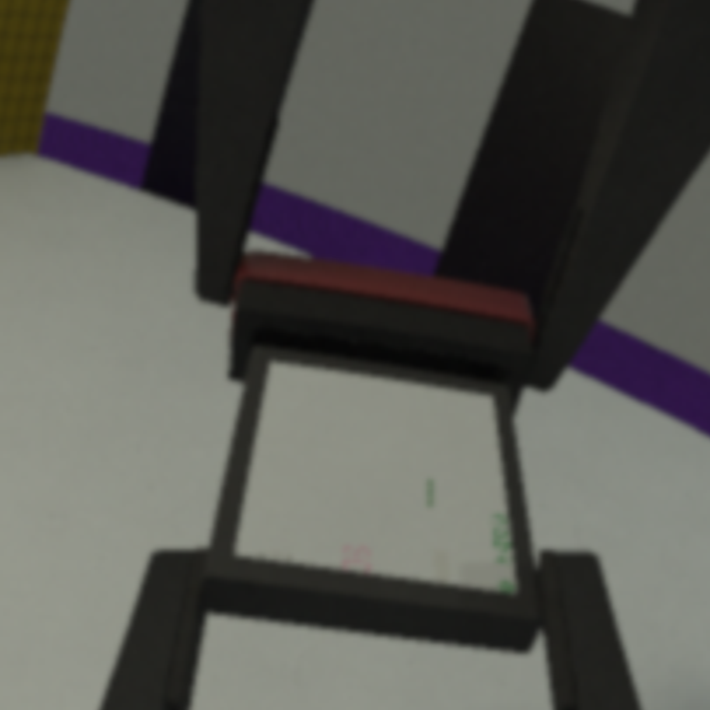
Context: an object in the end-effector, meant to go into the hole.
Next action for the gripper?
It's lined up and straight, so push it straight in.

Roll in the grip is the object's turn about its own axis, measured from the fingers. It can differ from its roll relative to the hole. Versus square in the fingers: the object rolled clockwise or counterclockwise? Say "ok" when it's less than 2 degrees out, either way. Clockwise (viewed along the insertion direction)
clockwise

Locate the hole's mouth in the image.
(379, 366)

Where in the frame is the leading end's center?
(379, 382)

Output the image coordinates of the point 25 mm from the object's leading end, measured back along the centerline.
(377, 459)

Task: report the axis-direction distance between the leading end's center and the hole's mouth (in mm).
7 mm

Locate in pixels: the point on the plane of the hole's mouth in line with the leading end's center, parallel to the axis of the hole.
(379, 364)
